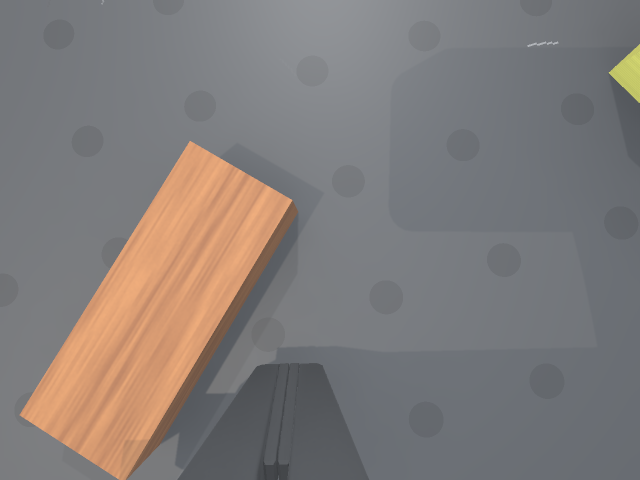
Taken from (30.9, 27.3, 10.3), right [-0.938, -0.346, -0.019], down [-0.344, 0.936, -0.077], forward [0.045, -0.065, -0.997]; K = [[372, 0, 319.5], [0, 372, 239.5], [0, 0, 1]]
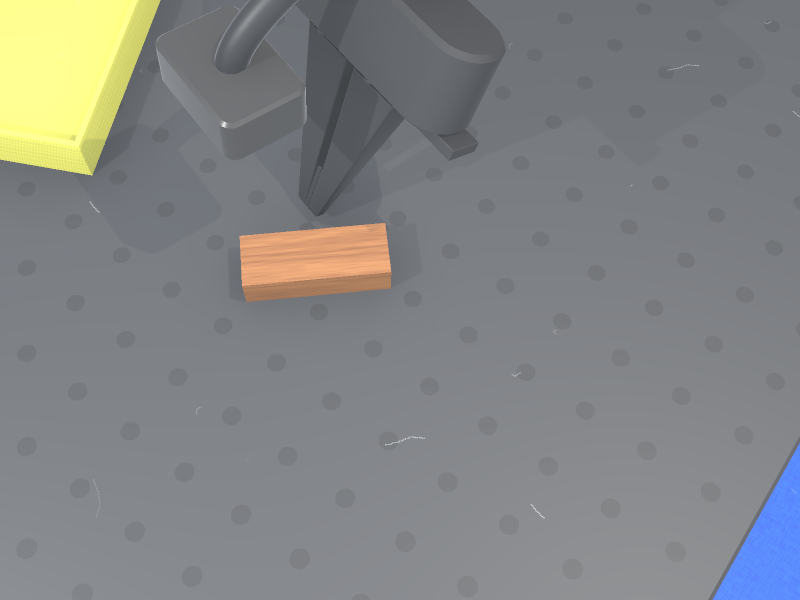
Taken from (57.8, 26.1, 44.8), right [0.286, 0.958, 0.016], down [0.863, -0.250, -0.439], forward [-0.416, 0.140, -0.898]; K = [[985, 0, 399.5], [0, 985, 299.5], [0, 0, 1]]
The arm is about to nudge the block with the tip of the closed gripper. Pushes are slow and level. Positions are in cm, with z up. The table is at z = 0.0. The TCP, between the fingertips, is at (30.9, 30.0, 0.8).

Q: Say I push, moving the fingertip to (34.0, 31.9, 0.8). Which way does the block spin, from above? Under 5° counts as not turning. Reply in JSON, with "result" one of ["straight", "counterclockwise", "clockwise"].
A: {"result": "clockwise"}

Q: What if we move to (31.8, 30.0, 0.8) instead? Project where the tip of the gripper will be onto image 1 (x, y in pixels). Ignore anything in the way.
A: (255, 357)
